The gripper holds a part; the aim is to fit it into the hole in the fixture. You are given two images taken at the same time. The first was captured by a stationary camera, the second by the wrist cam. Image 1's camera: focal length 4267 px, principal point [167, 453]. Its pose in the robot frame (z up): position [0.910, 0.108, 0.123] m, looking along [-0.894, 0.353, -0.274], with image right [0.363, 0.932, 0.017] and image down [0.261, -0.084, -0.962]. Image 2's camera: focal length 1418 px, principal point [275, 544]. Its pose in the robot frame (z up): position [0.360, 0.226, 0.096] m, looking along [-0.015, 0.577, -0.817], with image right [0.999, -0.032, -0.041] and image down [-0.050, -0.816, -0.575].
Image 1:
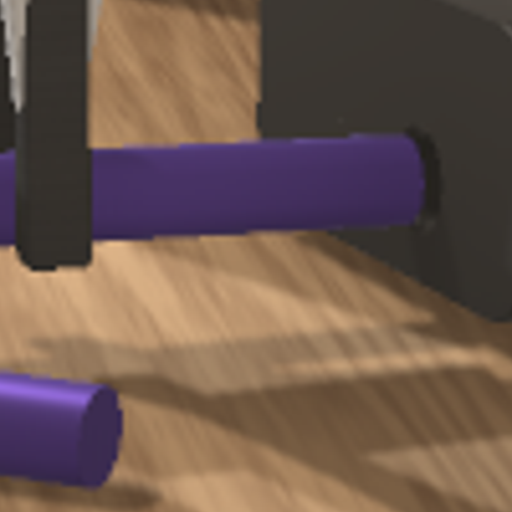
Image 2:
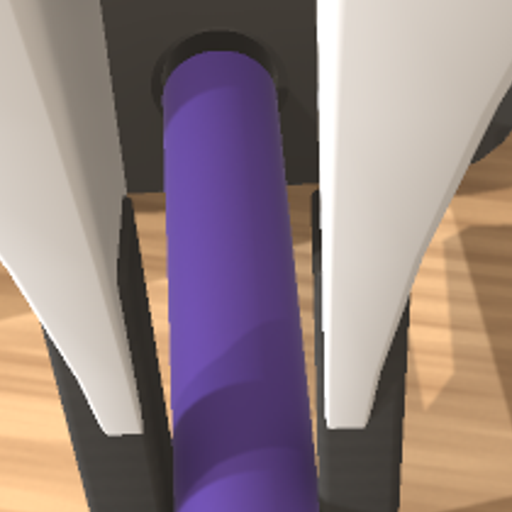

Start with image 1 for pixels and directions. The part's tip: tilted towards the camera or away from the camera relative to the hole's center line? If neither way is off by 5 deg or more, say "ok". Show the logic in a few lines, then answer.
Tip at [403, 180]
50 mm back along its center line: [87, 195]
If it were straight, that would be at [82, 201]
The difference has a component of 4.6 px towards the camera
At about 2.39 px/mm, that's 4.6 / 2.39 = 1.9 mm
Its rear end leans asin(1.9 / 50) = 2° that way, so its tip points away from the camera
Answer: ok

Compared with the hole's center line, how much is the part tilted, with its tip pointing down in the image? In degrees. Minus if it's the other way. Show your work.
Tip at [403, 180]
50 mm back along its center line: [87, 195]
If it were straight, that would be at [82, 201]
The difference has a component of 5.7 px up in the image
At about 7.06 px/mm, that's 5.7 / 7.06 = 0.8 mm
Its rear end leans asin(0.8 / 50) = 1° that way, so its tip points down in the image
Answer: 1

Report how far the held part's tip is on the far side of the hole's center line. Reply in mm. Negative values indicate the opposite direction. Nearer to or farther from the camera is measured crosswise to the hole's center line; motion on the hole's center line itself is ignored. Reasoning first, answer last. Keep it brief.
Image 1: tip at [403, 180], hole at [418, 179]
Image 2: tip at [219, 100], hole at [219, 87]
Let g be the gap along the axis, d the offset away from image 1's camera, and s the offset downward in image 1
s ≈ 0.0 mm
In image 1 it looks 2.2 mm out along the axis: 0.91 g + 0.41 d = 2.2
In image 2 it looks 0.0 mm across the axis (right is positive): -0.96 d + 0.29 s = 0.0
Solving: g = 2.4 mm, d = 0.0 mm
Answer: 0.0

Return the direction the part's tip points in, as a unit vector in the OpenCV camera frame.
[0.92, -0.07, 0.39]

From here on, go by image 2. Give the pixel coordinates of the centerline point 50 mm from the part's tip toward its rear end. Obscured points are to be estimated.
[241, 422]

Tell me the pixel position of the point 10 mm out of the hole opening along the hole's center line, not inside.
[220, 143]

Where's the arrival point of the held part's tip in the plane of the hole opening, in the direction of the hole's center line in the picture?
[219, 87]

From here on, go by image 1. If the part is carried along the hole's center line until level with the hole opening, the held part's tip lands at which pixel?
[418, 179]

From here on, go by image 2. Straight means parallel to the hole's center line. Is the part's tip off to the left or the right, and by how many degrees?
The left, 2°

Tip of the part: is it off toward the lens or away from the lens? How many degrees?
Away from the lens, 2°

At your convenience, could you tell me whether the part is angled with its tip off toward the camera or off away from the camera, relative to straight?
Away
